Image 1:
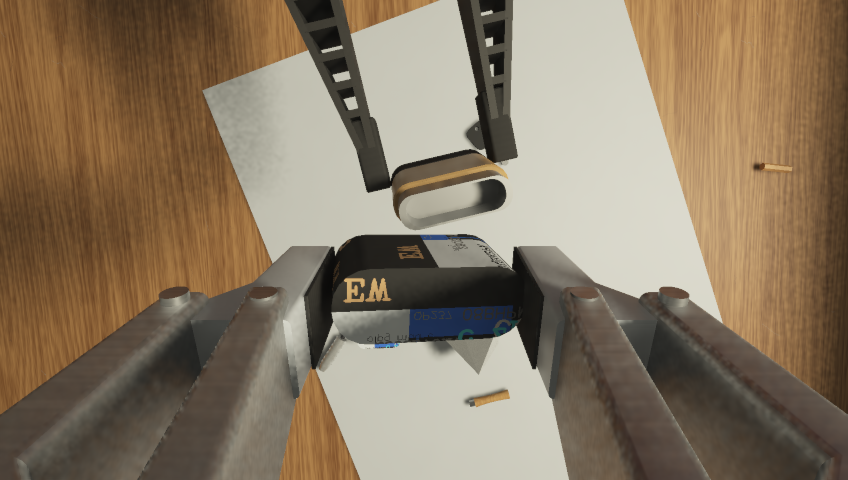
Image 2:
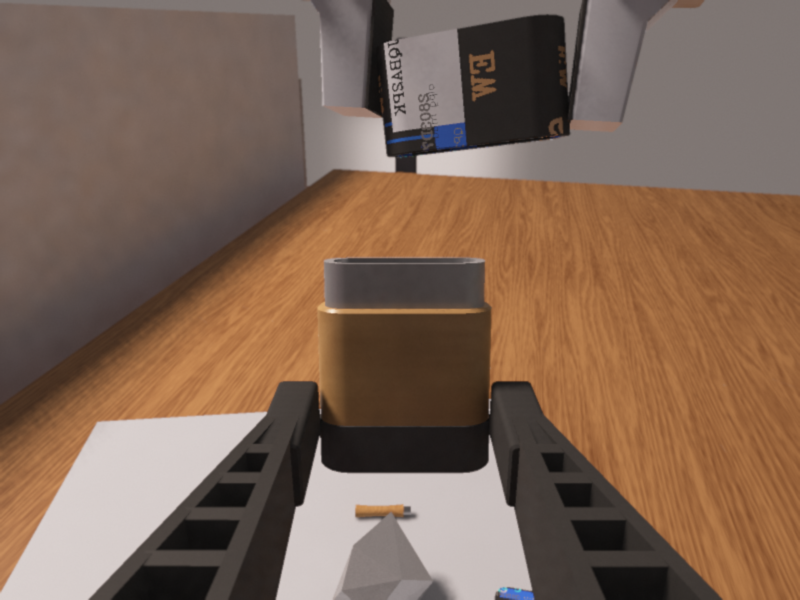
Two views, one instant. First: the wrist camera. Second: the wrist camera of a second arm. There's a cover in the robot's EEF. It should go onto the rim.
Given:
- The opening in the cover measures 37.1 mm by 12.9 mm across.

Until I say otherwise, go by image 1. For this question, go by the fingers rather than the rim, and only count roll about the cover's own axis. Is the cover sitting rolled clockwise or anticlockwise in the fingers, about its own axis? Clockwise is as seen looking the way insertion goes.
clockwise
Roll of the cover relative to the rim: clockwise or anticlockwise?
clockwise
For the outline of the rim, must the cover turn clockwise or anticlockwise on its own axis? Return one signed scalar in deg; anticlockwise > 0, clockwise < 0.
16
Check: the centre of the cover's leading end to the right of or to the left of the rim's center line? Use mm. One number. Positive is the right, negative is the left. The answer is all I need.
-16.6
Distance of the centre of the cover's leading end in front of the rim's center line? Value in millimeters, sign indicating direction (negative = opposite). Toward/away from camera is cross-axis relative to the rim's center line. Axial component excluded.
-4.3
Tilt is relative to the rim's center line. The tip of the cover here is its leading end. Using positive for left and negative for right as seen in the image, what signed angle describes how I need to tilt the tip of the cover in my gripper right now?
-6°
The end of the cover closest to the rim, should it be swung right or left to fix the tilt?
It should be swung right.
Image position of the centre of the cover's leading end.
(415, 265)
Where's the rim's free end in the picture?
(456, 203)
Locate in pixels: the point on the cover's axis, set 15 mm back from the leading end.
(426, 289)
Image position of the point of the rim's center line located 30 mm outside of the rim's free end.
(475, 234)
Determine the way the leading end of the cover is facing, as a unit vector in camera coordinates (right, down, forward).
[-0.18, -0.30, 0.94]
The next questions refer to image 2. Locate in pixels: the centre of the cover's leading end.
(475, 147)
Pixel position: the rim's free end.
(404, 260)
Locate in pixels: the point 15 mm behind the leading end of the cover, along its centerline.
(470, 76)
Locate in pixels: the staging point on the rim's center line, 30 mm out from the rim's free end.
(404, 119)
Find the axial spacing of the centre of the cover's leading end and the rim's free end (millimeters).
24.7
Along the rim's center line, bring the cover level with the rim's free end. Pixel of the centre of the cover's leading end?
(473, 257)
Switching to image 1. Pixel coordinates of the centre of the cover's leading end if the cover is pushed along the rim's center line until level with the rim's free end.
(410, 234)
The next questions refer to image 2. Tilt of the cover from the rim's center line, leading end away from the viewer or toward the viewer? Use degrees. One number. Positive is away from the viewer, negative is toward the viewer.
1
